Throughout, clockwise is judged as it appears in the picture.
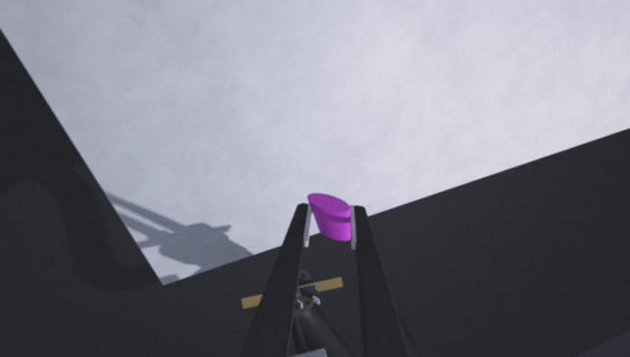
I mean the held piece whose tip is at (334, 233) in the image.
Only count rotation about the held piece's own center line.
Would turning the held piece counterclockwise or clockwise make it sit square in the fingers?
Counterclockwise
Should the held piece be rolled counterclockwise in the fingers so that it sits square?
Yes
